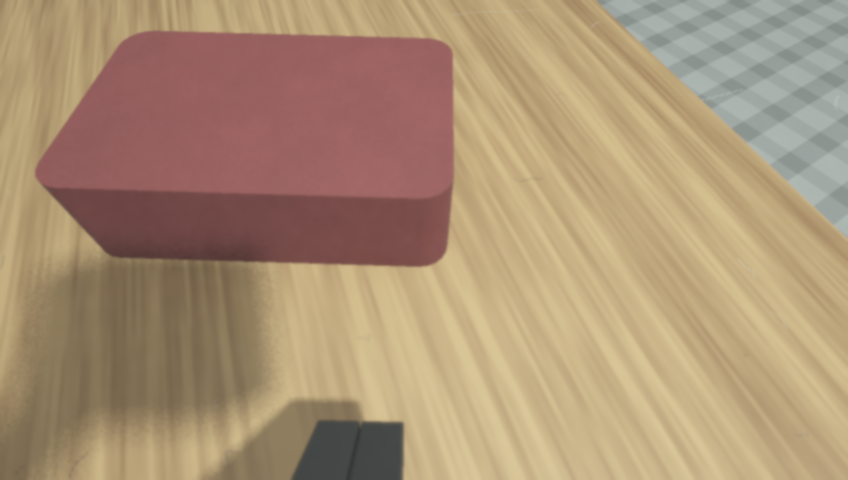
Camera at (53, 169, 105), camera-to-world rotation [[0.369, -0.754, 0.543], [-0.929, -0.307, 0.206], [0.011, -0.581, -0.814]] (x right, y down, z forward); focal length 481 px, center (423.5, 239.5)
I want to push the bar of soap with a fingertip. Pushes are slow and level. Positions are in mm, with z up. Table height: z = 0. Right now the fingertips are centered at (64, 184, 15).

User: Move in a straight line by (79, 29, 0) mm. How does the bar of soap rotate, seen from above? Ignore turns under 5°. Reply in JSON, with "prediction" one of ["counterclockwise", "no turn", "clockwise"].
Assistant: {"prediction": "counterclockwise"}

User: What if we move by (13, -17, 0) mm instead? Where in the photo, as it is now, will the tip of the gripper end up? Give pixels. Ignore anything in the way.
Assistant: (481, 440)
